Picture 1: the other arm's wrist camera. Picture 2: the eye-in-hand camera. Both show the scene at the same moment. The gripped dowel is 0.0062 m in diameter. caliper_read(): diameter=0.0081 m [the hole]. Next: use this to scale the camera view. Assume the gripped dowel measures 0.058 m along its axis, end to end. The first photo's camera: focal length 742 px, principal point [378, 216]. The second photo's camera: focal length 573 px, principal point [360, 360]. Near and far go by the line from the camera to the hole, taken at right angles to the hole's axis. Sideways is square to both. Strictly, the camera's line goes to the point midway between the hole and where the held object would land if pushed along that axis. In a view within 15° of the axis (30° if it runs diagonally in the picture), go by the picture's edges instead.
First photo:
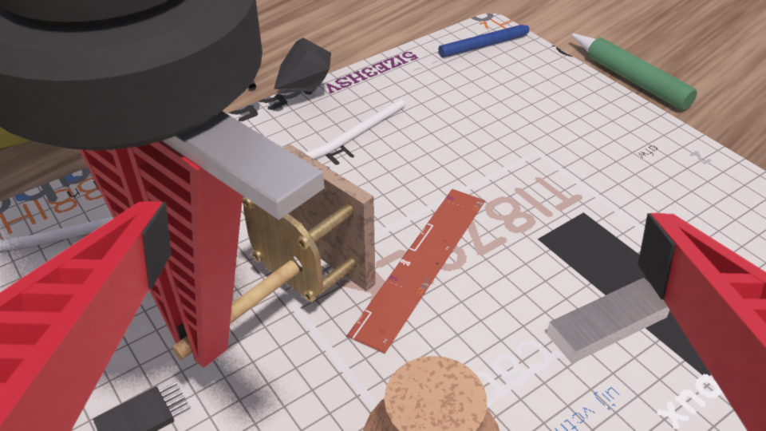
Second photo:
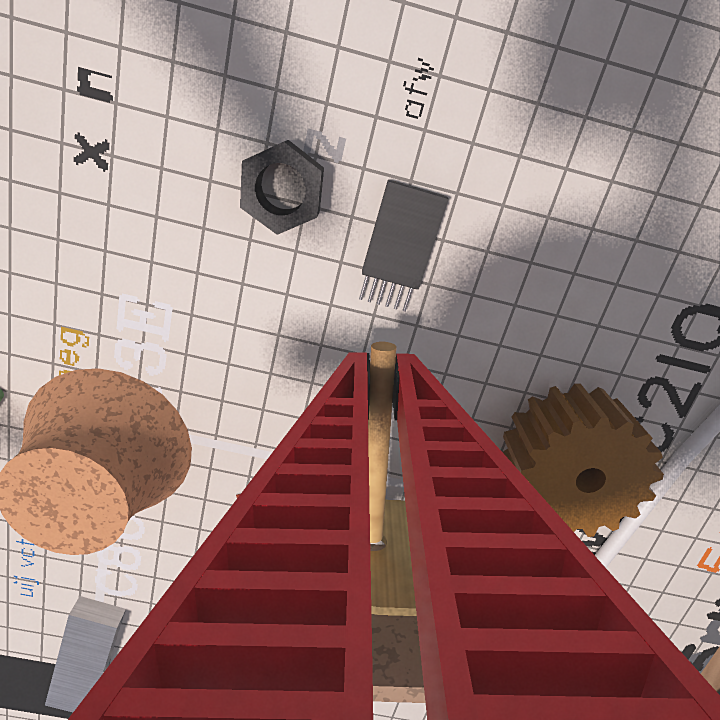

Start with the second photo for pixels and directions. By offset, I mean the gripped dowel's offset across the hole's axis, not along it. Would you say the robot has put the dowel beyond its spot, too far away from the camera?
Yes
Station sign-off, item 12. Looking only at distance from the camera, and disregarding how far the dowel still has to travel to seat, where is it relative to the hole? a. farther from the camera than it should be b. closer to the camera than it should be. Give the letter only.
a
